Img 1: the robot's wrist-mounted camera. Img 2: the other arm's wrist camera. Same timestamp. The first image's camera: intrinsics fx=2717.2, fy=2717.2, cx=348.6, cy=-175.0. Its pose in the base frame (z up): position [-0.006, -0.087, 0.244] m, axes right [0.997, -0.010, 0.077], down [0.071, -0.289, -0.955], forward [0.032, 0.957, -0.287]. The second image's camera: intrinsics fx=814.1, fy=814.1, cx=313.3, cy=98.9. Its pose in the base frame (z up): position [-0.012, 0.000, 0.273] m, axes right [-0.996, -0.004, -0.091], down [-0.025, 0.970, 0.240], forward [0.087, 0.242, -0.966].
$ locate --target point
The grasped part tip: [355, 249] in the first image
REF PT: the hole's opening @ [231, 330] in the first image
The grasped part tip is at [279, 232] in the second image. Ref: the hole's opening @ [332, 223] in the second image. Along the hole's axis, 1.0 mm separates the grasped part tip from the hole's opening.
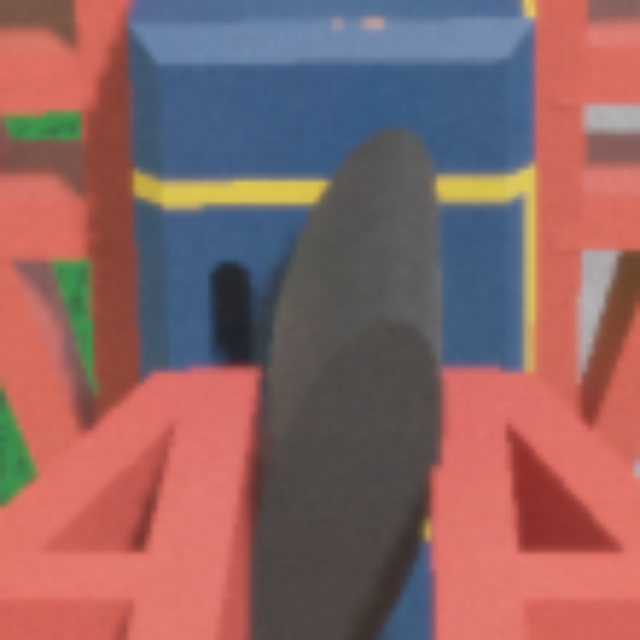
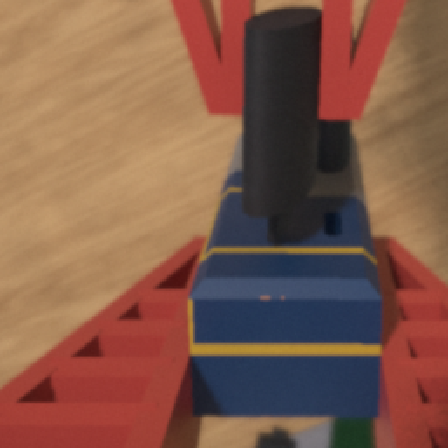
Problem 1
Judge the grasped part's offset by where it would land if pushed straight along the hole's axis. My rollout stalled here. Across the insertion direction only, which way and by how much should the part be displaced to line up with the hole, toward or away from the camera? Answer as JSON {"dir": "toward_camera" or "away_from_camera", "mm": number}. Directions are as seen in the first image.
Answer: {"dir": "away_from_camera", "mm": 5.1}

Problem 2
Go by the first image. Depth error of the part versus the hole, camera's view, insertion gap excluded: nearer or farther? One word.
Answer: nearer

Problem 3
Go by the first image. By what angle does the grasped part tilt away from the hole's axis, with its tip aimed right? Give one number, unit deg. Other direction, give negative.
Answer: 2

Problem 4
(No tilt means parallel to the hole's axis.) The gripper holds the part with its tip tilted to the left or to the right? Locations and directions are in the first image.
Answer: The tip is tilted to the right.

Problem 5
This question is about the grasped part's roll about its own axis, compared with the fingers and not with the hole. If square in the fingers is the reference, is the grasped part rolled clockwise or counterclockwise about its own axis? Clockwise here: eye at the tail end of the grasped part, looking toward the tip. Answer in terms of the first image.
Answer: Clockwise

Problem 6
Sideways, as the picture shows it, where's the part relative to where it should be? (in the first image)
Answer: Too far right

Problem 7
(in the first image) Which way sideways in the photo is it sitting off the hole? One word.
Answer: right

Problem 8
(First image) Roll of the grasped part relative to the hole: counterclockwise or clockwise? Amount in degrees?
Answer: Clockwise, 16°
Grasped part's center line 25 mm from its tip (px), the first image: [344, 506]
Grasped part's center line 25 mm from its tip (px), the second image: [285, 22]
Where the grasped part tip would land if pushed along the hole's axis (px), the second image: [279, 240]
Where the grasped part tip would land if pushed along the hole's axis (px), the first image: [355, 240]
